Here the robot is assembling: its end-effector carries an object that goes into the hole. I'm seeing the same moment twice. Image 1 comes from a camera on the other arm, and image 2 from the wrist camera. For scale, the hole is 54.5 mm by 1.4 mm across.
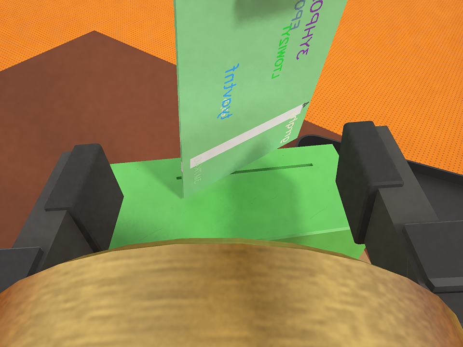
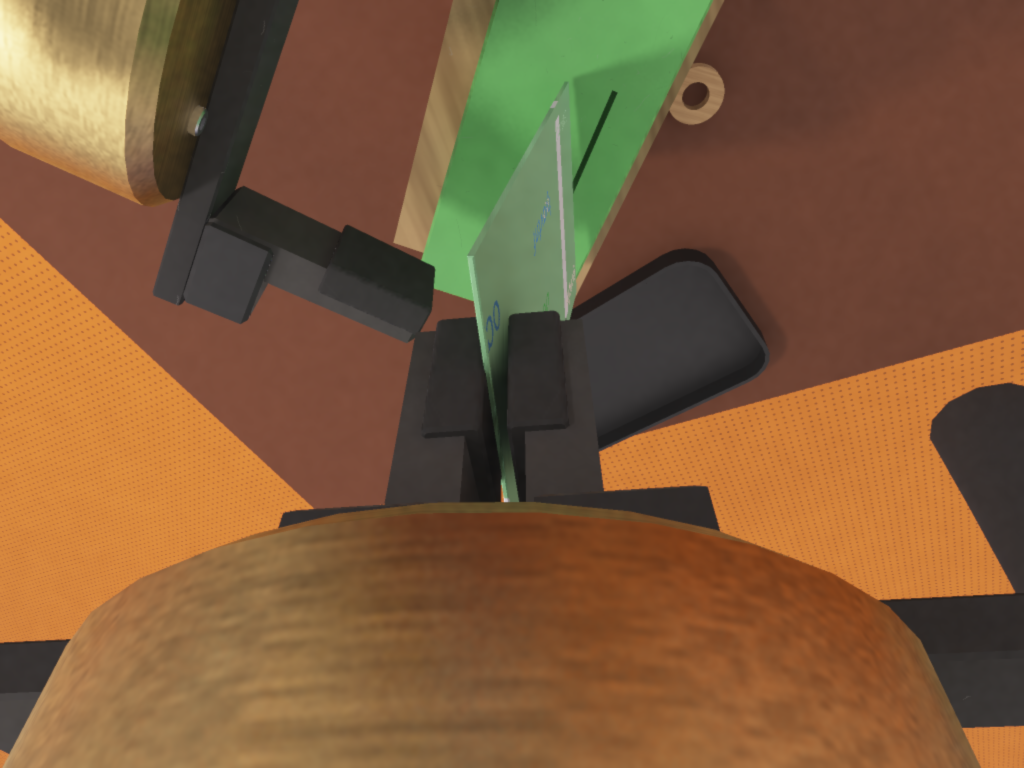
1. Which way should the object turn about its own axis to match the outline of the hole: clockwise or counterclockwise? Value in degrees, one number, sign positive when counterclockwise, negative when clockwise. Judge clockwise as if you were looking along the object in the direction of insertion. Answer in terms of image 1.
-25

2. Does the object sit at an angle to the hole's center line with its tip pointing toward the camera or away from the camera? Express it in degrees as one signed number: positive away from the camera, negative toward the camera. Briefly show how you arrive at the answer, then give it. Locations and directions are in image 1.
If it were straight, the object would be seen about 45° from end-on
It's seen about 37° from end-on
Its back end leans 45 - 37 = 8° toward the camera, so its tip points away from the camera
Answer: +8

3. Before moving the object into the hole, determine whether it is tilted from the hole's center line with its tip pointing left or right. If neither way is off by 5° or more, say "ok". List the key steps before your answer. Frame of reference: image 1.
Tip at (244, 165)
50 mm back along its center line: (266, 55)
If it were straight, that would be at (260, 40)
The difference has a component of 7.7 px right
At about 3.66 px/mm, that's 7.7 / 3.66 = 2.1 mm
Its back end leans asin(2.1 / 50) = 2° that way, so its tip points left
Answer: ok

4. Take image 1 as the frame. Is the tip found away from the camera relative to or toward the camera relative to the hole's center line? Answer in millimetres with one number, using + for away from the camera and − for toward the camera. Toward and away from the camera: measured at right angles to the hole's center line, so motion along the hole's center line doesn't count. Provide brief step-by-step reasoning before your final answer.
Image 1: tip at (244, 165), hole at (246, 171)
Image 2: tip at (571, 197), hole at (569, 196)
Let g be the gap along the axis, d the offset away from image 1's camera, and s the offset to the right in image 1
s ≈ -1.3 mm
In image 1 it looks 2.0 mm out along the axis: 0.7 g + 0.72 d = 2.0
In image 2 it looks 0.5 mm across the axis (right is positive): 0.76 d - 0.65 s = 0.5
Solving: g = 3.3 mm, d = -0.5 mm
Answer: -0.5
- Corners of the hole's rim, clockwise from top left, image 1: (178, 176), (309, 163), (310, 166), (179, 179)
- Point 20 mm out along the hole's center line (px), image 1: (252, 131)
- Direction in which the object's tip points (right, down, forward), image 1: [-0.08, 0.58, 0.81]
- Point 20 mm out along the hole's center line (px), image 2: (569, 234)
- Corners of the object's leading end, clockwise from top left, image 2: (565, 88), (569, 87), (576, 286), (573, 286)
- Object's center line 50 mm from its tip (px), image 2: (537, 298)
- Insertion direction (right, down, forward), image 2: [0.07, -0.66, 0.74]
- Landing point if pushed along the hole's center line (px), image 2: (571, 191)
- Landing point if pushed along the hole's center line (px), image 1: (243, 171)

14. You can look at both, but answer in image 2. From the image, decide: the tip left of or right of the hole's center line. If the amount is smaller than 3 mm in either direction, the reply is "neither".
neither

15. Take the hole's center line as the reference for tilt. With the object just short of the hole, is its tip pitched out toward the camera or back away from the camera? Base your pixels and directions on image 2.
Back away from the camera

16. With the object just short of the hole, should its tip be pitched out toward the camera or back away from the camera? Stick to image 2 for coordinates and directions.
Out toward the camera
